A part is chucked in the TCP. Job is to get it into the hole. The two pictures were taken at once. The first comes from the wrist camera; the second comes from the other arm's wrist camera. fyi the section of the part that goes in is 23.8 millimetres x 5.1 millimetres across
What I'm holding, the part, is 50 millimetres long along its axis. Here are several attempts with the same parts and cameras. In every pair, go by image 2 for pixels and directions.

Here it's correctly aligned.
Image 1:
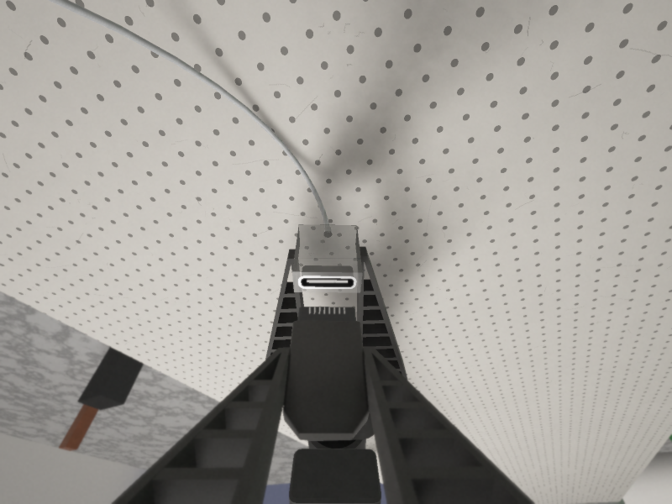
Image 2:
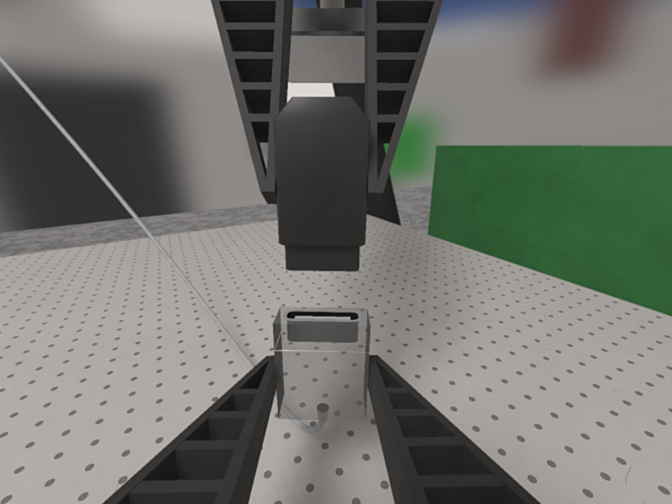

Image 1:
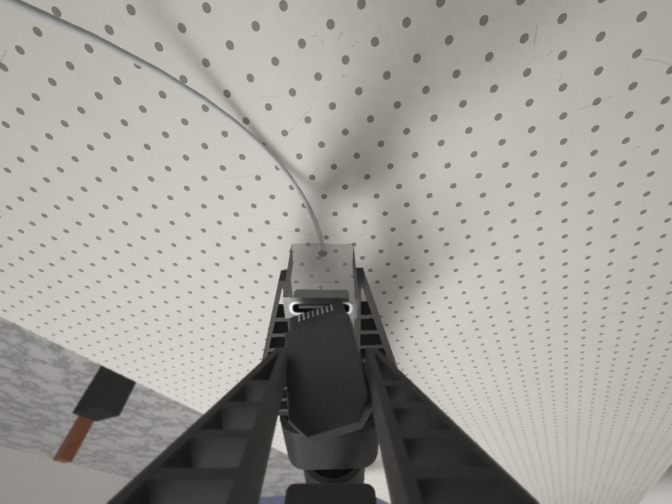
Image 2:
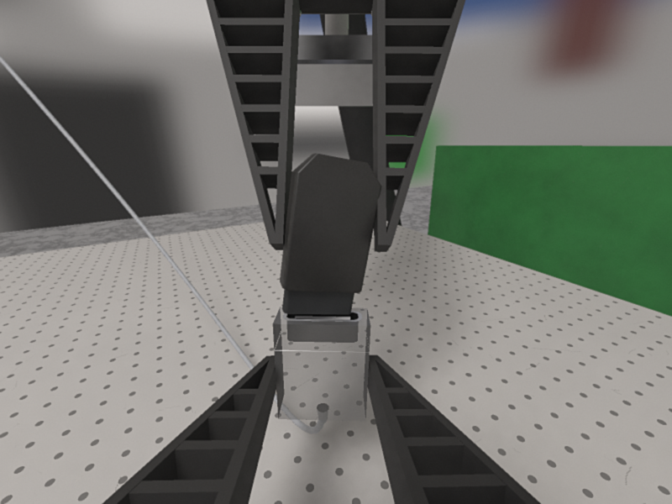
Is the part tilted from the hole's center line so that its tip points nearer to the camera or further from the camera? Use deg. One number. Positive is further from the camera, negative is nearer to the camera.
-1.7
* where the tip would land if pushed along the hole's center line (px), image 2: [317, 316]

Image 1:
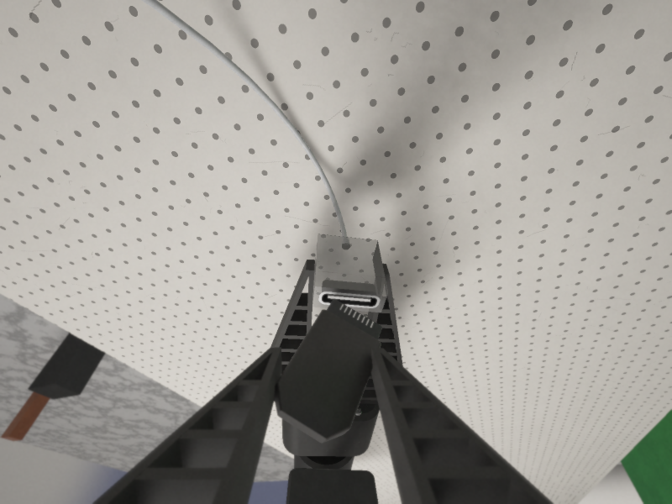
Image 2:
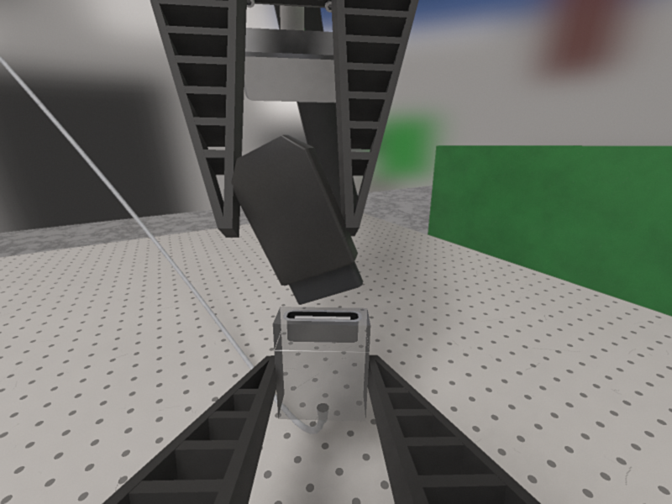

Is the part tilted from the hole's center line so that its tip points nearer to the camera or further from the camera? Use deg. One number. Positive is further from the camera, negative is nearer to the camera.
-1.0
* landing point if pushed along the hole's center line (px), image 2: [330, 315]

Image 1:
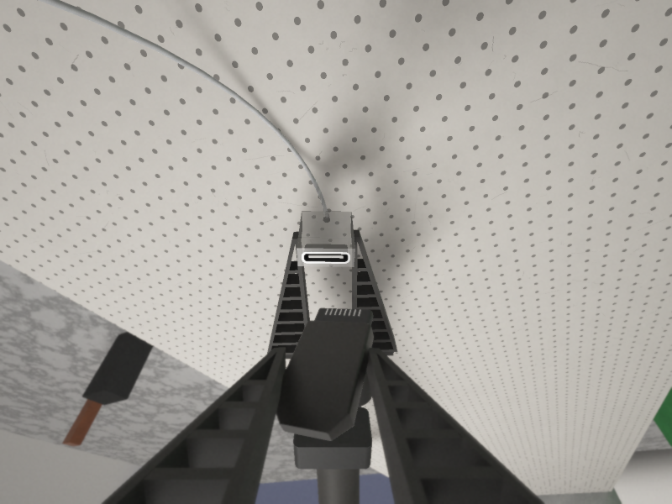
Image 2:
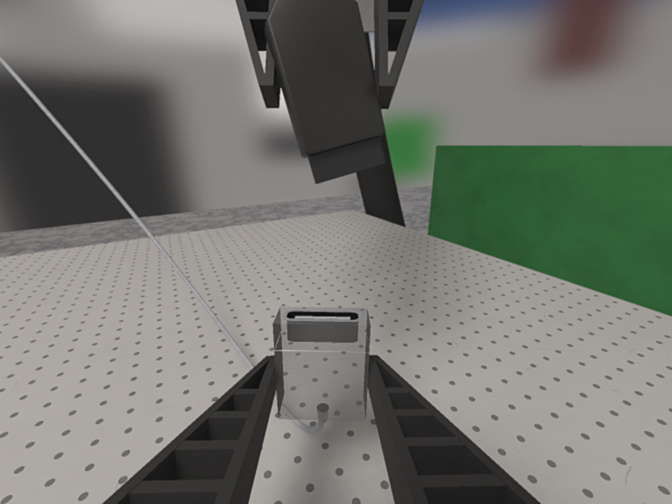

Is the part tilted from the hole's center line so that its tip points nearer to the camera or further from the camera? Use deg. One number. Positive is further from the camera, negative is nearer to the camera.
-0.9
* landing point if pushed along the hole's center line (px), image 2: [347, 305]

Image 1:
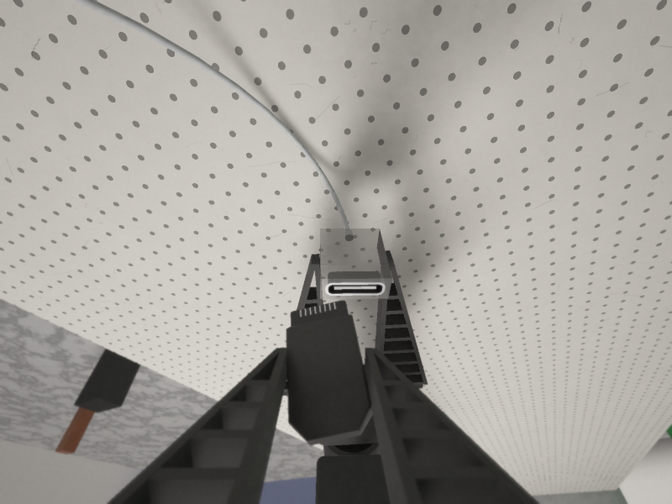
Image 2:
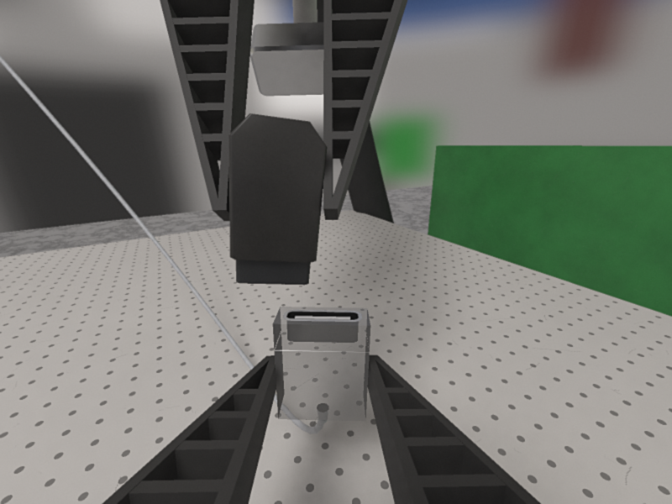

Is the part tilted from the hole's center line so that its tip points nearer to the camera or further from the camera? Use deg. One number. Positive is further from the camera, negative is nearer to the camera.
3.4
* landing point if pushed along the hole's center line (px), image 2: [275, 313]

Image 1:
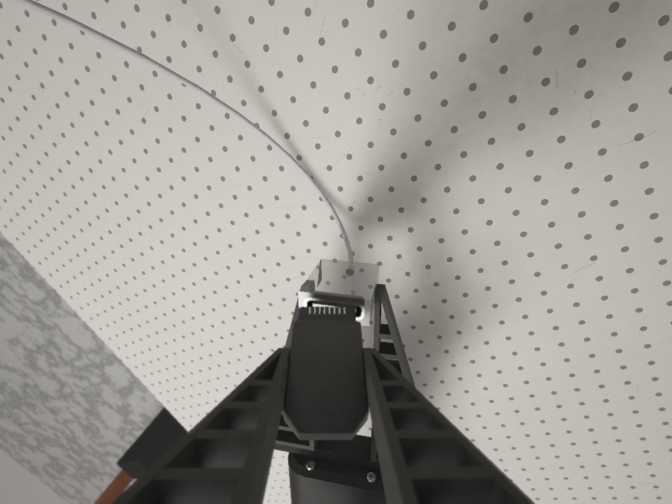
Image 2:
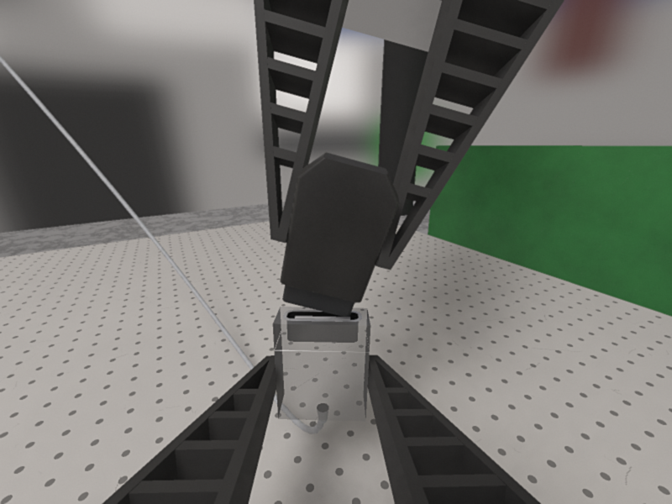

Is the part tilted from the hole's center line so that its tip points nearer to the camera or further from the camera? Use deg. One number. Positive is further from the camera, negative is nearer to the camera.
18.6
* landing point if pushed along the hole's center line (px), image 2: [316, 314]
